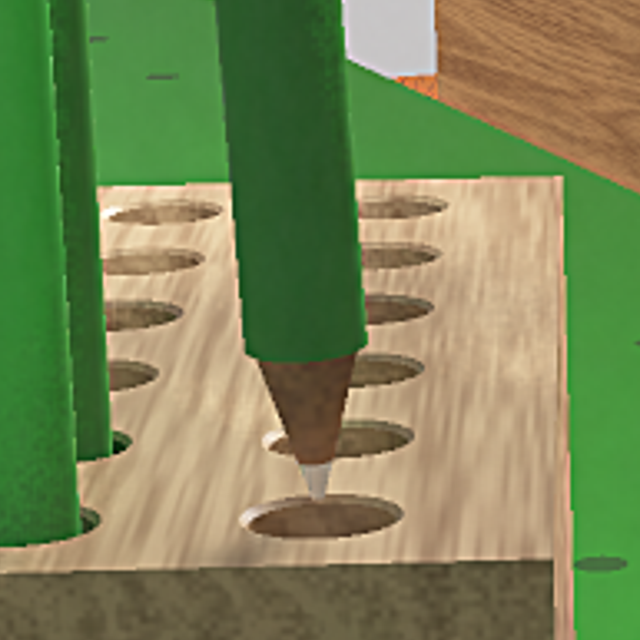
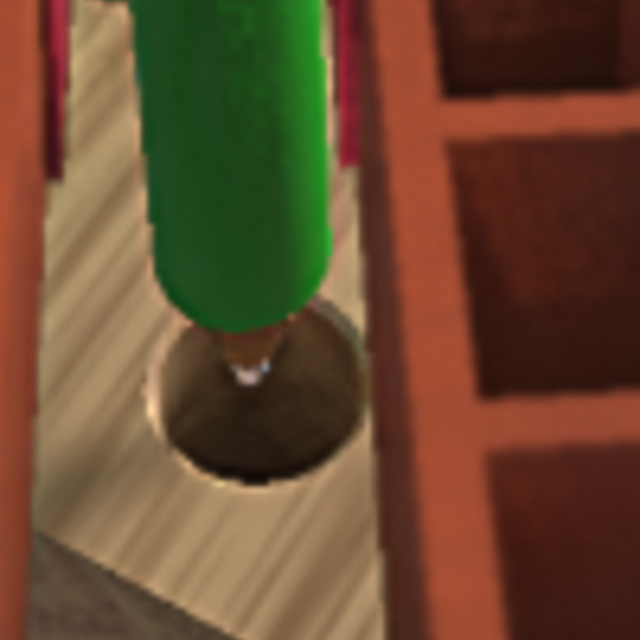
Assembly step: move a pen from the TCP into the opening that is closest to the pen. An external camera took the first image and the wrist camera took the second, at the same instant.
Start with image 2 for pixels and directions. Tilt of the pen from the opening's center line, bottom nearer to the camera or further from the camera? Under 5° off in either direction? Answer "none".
none
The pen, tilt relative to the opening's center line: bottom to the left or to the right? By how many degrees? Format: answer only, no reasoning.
2.3° right
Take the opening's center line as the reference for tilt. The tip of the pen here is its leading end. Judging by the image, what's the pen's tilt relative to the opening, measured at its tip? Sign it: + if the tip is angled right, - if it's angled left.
2.3°
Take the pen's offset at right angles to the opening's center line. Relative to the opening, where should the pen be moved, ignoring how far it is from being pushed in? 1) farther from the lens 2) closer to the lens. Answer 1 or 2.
1
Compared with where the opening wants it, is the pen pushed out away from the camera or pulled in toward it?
Pulled in
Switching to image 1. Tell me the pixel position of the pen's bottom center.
(318, 497)
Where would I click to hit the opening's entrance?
(321, 516)
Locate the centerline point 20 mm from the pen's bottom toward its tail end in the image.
(297, 237)
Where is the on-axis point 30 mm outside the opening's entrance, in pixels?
(304, 122)
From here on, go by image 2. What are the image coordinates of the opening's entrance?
(260, 383)
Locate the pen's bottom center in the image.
(250, 377)
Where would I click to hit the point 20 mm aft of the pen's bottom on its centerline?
(236, 157)
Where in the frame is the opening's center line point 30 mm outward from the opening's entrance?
(263, 43)
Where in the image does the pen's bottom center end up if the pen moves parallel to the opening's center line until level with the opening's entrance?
(250, 394)
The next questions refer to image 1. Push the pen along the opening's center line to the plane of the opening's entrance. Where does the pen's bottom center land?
(319, 519)
